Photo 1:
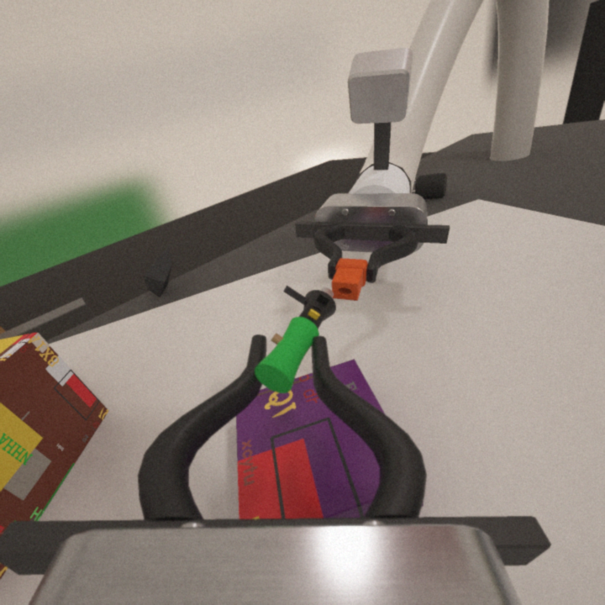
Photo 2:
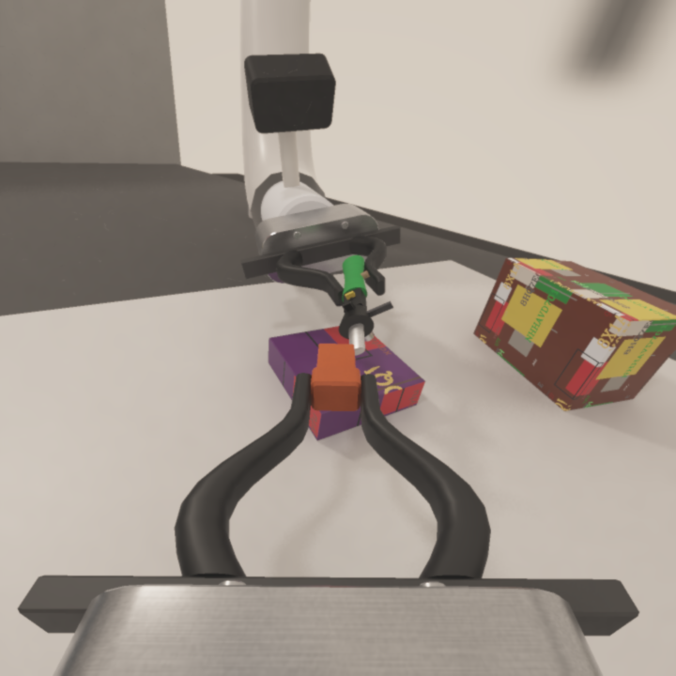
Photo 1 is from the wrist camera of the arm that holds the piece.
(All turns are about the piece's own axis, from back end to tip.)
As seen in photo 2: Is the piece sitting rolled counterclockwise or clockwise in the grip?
Counterclockwise
